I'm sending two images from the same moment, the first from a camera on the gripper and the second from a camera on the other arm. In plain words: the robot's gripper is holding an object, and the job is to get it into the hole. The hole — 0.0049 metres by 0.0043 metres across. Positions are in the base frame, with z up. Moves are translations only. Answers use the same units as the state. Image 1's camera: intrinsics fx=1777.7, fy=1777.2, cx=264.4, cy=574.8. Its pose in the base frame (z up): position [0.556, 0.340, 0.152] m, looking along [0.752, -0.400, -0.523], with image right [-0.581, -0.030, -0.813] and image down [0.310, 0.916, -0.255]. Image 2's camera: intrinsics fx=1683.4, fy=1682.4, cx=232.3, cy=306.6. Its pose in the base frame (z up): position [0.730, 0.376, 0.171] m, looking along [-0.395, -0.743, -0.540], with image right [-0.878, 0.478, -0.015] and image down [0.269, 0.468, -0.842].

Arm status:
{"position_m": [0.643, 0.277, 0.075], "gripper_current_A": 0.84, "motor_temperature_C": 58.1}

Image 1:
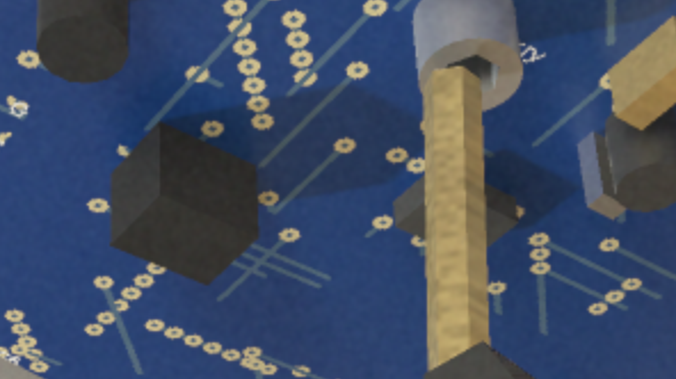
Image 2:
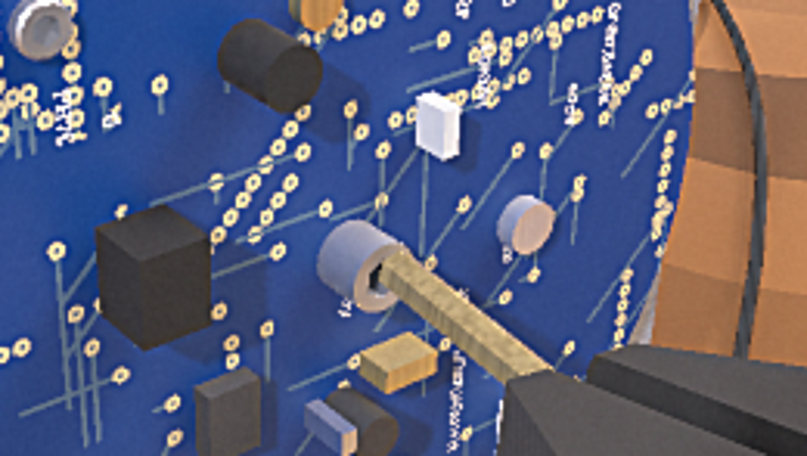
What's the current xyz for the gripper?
[0.643, 0.277, 0.075]

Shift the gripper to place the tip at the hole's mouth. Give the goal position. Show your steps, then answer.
Now at [0.643, 0.277, 0.075]
Move by [0.000, -0.002, -0.002]
x: 0.643 + 0.000 = 0.643
y: 0.277 - 0.002 = 0.275
z: 0.075 - 0.002 = 0.073
Final answer: [0.643, 0.275, 0.073]
